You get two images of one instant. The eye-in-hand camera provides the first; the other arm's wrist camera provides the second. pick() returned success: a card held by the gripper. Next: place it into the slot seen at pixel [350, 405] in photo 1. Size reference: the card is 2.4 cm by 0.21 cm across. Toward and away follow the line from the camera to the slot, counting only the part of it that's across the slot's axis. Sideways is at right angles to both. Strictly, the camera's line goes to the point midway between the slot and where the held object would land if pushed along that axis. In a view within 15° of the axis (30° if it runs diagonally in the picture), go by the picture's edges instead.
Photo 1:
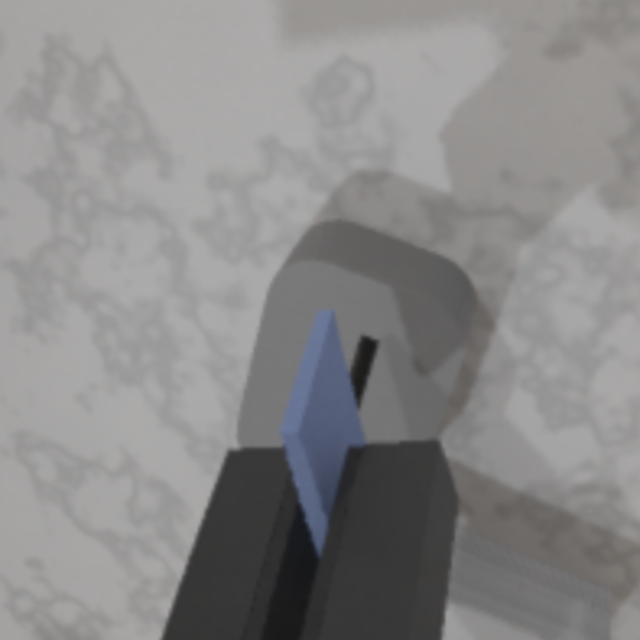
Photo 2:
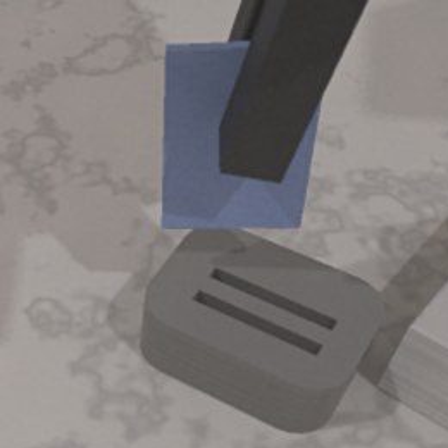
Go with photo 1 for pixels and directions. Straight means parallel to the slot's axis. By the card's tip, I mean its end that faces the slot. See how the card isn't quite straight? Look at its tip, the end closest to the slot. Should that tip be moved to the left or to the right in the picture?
Right
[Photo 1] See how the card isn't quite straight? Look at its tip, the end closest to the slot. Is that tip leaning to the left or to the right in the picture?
Left
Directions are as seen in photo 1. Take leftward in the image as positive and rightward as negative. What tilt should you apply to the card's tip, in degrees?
-5°
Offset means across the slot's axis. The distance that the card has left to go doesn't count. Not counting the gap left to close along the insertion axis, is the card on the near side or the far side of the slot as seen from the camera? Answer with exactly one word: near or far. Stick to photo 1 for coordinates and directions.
near
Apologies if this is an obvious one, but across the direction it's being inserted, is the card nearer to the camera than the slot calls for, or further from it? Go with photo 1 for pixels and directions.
nearer
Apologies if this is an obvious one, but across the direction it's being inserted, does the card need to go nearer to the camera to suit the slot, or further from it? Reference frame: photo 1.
further
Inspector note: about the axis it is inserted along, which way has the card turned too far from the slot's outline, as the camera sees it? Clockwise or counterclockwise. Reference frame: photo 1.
counterclockwise
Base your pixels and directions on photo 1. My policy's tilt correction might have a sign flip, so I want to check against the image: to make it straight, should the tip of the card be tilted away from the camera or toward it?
The tip should be tilted toward the camera.
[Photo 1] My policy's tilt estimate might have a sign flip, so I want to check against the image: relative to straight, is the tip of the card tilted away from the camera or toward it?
The tip is tilted away from the camera.
